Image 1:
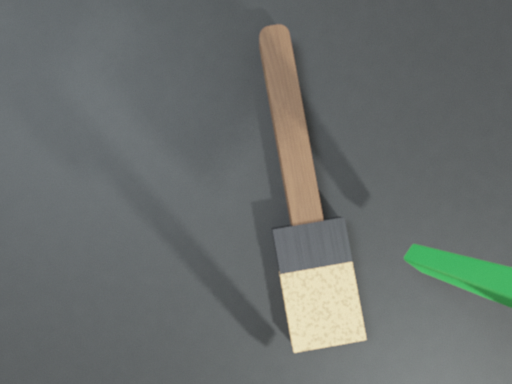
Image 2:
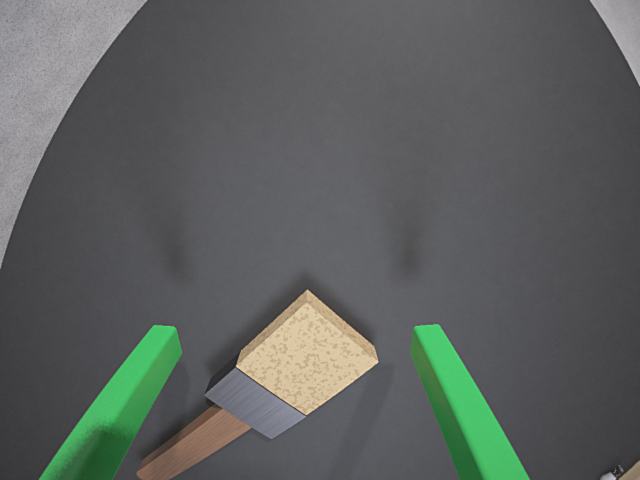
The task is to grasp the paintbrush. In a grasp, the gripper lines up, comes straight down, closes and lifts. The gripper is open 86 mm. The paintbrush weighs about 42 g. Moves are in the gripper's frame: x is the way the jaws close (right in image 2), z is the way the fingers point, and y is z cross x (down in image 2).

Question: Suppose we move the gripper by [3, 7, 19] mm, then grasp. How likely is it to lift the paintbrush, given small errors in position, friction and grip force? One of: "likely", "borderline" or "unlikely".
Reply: unlikely

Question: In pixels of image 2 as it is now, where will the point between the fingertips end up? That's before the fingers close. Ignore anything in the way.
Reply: [303, 333]

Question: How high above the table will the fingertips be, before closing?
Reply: 8 mm
